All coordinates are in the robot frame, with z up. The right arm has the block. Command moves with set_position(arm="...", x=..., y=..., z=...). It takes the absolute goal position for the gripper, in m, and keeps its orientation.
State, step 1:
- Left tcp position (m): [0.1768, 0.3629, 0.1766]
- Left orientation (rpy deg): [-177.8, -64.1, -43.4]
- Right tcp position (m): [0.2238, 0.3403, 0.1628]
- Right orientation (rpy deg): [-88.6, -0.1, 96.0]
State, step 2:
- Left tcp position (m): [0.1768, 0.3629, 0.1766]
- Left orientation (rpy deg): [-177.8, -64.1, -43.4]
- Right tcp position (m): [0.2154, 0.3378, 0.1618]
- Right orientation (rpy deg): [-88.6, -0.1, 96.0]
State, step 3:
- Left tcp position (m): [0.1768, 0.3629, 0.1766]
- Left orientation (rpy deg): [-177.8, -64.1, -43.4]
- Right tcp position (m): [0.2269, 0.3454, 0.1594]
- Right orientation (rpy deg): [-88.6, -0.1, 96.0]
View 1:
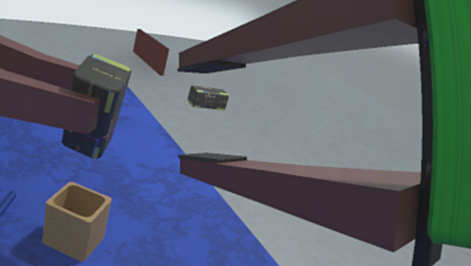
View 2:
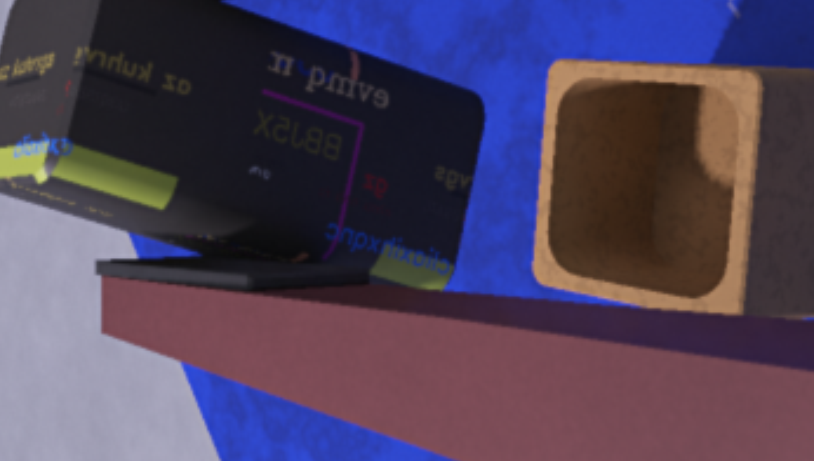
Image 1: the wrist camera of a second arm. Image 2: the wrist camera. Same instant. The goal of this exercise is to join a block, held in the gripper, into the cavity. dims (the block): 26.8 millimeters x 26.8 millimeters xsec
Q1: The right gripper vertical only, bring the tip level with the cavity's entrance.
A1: set_position(arm="right", x=0.2269, y=0.3454, z=0.1139)
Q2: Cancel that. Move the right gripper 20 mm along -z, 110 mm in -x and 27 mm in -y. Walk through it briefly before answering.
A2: Now at [0.2269, 0.3454, 0.1594]
Move by [-0.1100, -0.0270, -0.0200]
x: 0.2269 - 0.1100 = 0.1169
y: 0.3454 - 0.0270 = 0.3184
z: 0.1594 - 0.0200 = 0.1394
Answer: set_position(arm="right", x=0.1169, y=0.3184, z=0.1394)
